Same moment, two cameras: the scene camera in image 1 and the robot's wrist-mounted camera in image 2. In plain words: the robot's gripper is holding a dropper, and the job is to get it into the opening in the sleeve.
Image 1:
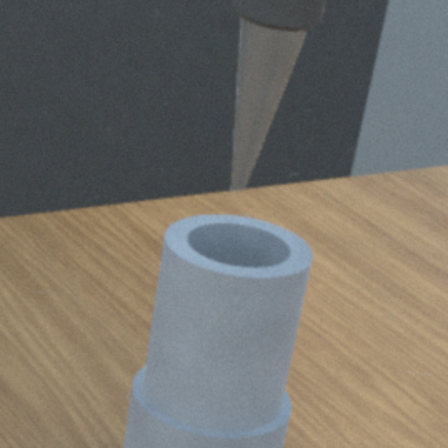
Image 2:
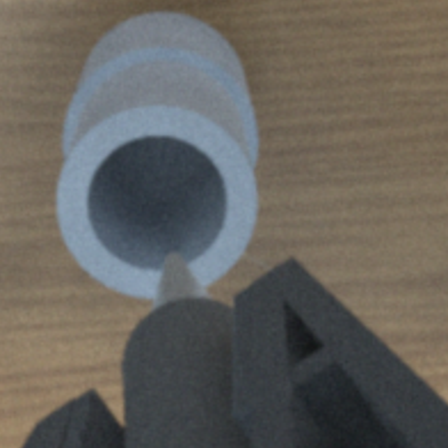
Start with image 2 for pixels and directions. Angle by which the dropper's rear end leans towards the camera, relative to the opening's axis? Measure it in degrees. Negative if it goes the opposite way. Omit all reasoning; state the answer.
1
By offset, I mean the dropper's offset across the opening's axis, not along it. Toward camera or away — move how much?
3.8 mm toward the camera.
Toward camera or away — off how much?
3.8 mm away from the camera.
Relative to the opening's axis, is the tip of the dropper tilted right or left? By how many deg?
4 deg left
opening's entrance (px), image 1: (238, 244)
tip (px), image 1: (237, 190)
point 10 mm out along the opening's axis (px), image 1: (247, 193)
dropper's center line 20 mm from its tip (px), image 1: (261, 81)
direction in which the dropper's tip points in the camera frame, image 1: [-0.12, 0.82, 0.56]
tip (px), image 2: (173, 261)
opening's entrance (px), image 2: (157, 203)
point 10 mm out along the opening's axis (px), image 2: (156, 227)
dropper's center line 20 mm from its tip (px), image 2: (184, 320)
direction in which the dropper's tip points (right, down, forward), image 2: [-0.11, -0.18, 0.98]
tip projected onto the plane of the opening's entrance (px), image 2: (174, 231)
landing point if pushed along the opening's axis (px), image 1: (226, 251)
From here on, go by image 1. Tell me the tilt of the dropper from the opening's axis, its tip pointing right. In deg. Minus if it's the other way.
-2
